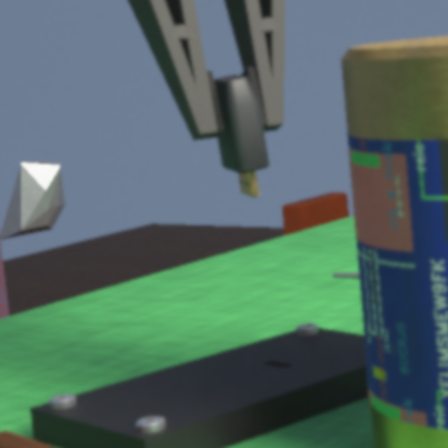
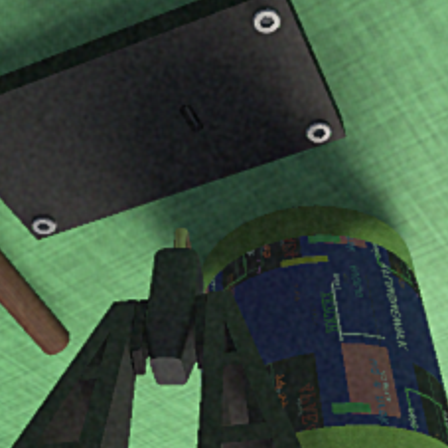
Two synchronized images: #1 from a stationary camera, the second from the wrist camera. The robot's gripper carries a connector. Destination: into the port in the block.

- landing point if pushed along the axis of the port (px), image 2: (183, 104)
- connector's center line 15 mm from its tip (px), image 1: (240, 135)
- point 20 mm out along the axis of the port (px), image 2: (192, 176)

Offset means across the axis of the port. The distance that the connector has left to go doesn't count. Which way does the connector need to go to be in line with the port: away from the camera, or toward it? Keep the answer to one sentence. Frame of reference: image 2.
It needs to go away from the camera.

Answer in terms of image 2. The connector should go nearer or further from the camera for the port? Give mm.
Further, 4 mm.
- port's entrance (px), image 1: (278, 364)
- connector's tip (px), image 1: (250, 194)
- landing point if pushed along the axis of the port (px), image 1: (266, 362)
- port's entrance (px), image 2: (191, 118)

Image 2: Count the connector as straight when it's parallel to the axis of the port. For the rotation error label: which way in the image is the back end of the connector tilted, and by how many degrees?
Left, 5.3°

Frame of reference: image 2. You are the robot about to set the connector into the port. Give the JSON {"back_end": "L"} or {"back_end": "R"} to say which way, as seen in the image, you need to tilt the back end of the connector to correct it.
{"back_end": "R"}

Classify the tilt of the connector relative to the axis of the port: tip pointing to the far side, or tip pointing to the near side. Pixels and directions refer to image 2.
near side

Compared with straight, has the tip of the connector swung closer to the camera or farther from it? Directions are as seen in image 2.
closer
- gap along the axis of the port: 43 mm
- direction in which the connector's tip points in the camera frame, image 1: [0.14, 0.96, 0.24]
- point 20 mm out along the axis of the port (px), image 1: (270, 286)

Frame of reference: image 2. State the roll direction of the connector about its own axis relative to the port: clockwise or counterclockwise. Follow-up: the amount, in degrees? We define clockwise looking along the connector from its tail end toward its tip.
17.7° clockwise
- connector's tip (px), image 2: (183, 239)
